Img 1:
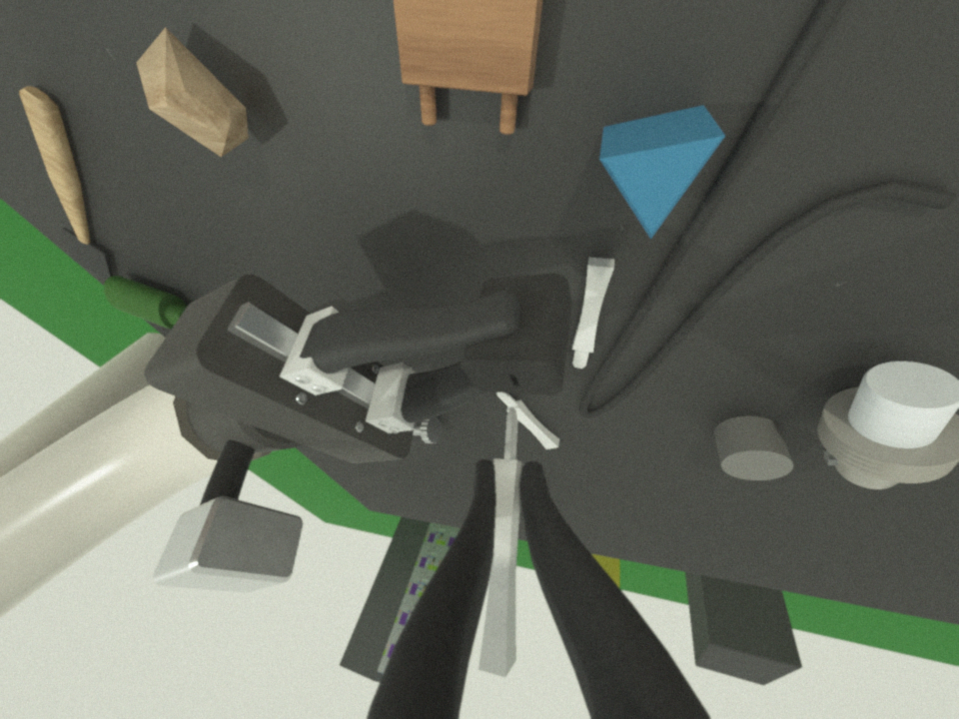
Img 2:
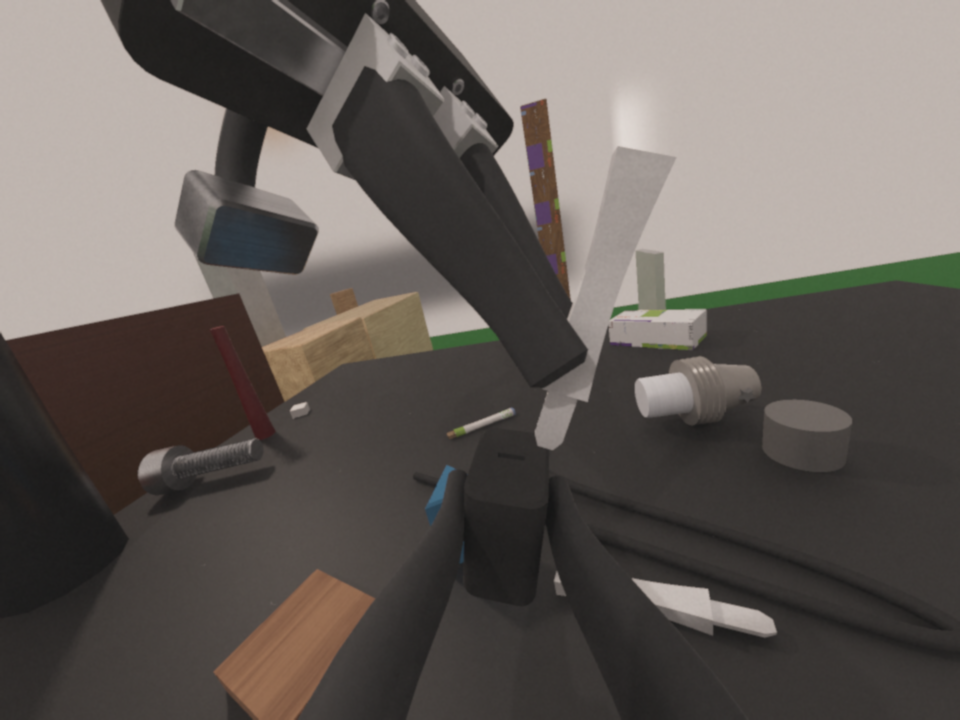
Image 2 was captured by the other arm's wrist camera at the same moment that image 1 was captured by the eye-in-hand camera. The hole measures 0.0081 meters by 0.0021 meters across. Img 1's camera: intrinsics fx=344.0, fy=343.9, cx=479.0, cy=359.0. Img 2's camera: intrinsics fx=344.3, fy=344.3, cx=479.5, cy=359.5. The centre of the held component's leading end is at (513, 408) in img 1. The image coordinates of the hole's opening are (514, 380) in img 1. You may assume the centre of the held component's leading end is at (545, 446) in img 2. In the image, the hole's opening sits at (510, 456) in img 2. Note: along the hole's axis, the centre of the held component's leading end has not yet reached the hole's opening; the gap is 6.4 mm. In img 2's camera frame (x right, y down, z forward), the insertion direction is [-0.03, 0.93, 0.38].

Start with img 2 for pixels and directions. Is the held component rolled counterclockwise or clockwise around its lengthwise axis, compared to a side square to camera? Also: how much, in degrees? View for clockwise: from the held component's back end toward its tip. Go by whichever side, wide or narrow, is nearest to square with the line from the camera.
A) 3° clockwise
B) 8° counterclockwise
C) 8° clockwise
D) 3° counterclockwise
B
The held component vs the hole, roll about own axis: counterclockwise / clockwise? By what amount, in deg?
Clockwise, 1°
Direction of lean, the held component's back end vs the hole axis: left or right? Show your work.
Tip at (545, 446)
50 mm back along its center line: (603, 271)
If it were straight, that would be at (566, 267)
The difference has a component of 39.7 px right
At about 4.41 px/mm, that's 39.7 / 4.41 = 9.0 mm
Its back end leans asin(9.0 / 50) = 10° that way, so its tip points left
Answer: Right
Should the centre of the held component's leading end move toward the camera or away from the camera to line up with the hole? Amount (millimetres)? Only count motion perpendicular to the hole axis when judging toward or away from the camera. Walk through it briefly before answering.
Img 2: tip at (545, 446), hole at (510, 456)
Img 1: tip at (513, 408), hole at (514, 380)
Let g be the gap along the axis, d the offset away from img 2's camera, and s the offset to the right in img 2
s ≈ 9.7 mm
In img 2 it looks 3.6 mm out along the axis: 0.79 g + 0.61 d - 0.03 s = 3.6
In img 1 it looks 1.5 mm across the axis (right is positive): 0.94 d + 0.34 s = 1.5
Solving: g = 6.4 mm, d = -1.9 mm
Answer: Away, 1.9 mm
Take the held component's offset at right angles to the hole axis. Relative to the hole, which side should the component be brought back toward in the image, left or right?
Left
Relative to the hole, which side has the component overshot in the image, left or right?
Right
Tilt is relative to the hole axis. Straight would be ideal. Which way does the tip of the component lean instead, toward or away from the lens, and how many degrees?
Toward the lens, 4°
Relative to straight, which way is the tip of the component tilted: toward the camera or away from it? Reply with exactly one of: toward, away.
toward
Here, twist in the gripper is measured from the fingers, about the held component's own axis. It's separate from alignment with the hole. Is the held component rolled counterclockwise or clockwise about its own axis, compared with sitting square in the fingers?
Counterclockwise
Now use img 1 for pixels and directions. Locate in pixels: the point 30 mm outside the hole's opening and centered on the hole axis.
(497, 466)
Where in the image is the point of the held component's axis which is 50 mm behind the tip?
(503, 566)
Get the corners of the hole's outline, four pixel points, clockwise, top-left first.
(508, 374), (514, 374), (520, 386), (514, 385)
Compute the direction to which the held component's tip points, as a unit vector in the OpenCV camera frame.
[0.09, -0.93, 0.36]
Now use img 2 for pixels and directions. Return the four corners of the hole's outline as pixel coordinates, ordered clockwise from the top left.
(498, 452), (524, 456), (524, 460), (497, 456)
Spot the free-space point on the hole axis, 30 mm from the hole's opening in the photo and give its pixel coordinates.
(517, 365)
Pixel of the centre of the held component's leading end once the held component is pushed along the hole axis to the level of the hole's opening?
(543, 465)
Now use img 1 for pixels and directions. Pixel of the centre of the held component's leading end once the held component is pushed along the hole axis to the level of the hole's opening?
(516, 392)
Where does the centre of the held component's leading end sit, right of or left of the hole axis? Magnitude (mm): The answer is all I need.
Right, 1.4 mm
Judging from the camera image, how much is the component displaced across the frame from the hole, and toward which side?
1.4 mm toward the right
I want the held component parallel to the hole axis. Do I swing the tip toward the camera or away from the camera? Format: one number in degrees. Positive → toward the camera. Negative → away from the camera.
-9
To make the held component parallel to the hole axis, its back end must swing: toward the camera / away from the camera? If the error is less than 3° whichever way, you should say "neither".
Toward
